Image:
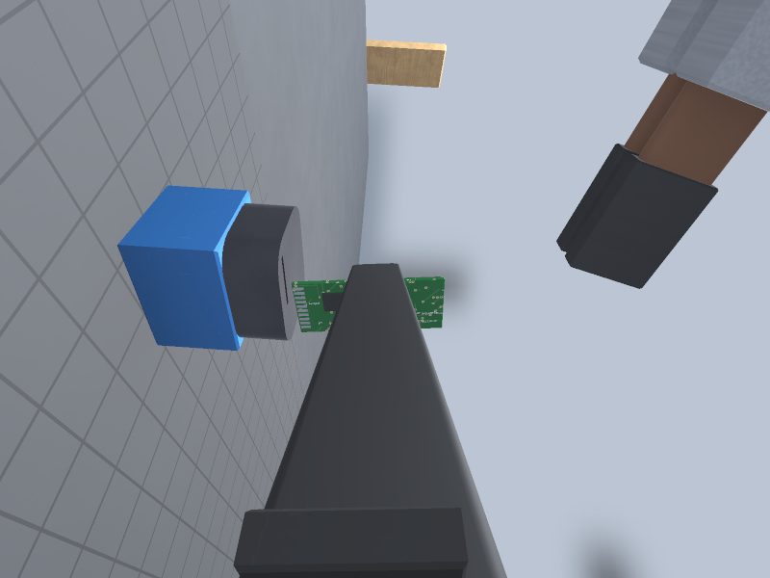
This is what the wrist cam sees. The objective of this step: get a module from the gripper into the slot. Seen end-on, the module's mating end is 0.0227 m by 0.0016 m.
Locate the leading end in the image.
[296, 307]
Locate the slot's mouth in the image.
[285, 281]
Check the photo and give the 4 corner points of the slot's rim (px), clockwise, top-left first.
[282, 255], [288, 301], [287, 305], [281, 258]
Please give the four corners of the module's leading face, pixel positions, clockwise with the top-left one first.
[291, 281], [301, 329], [301, 332], [291, 284]
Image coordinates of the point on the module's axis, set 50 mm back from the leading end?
[437, 303]
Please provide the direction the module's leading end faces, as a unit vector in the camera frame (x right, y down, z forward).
[-1.00, 0.03, 0.03]
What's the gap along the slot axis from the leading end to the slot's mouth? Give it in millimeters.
7.4 mm
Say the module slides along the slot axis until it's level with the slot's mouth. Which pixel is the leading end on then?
[275, 306]
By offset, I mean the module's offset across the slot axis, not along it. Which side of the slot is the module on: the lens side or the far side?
the lens side
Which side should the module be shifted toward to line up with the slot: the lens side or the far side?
the far side
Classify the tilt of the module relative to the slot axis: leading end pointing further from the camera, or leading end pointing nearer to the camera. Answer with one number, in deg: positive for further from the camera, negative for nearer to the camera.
0.7
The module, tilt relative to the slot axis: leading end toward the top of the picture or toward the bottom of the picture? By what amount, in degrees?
down, 5.7 degrees
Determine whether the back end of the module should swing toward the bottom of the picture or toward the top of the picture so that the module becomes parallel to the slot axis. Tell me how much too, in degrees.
down, 5.7 degrees
